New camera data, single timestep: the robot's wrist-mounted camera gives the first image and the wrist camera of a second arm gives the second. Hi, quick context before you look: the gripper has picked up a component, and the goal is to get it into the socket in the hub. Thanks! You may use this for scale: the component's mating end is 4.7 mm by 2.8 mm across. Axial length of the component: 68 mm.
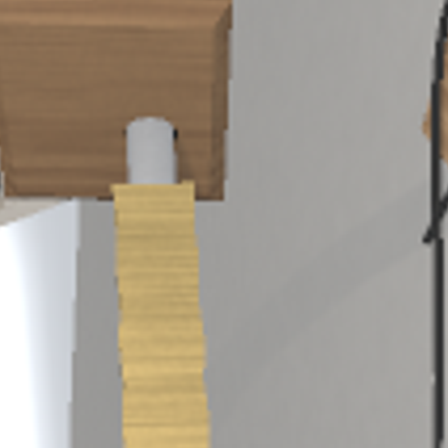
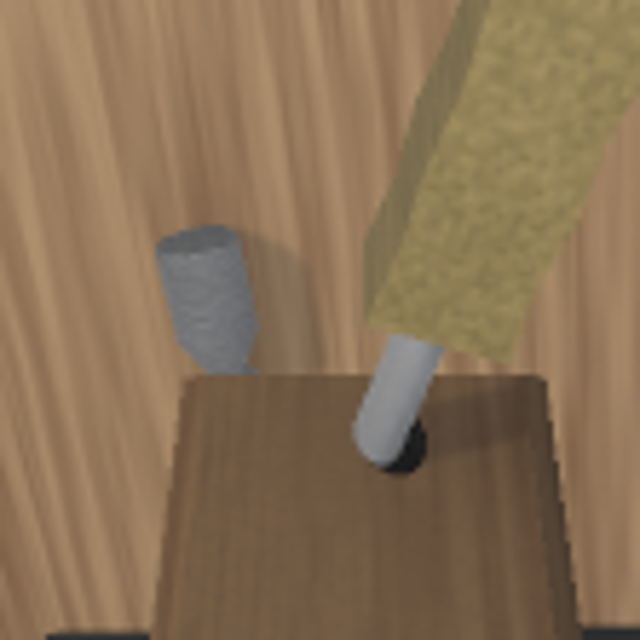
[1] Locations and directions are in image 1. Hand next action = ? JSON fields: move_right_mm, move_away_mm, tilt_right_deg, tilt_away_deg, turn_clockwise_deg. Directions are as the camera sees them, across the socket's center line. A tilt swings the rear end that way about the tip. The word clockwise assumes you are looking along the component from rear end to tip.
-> {"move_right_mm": 0.2, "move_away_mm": 1.1, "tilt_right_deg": -4, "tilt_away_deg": -18, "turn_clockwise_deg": 0}
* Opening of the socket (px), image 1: (151, 134)
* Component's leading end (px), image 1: (149, 127)
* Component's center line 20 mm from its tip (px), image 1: (158, 302)
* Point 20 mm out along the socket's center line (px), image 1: (147, 262)
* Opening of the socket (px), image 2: (397, 443)
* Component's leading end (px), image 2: (377, 437)
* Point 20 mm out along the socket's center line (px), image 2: (402, 122)
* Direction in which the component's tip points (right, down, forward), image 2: [-0.33, 0.69, 0.64]
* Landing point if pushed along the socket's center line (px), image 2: (377, 445)
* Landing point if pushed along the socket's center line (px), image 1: (149, 123)
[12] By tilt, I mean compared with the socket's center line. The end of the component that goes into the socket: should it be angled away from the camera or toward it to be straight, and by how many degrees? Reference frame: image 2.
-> Away from the camera, 4°
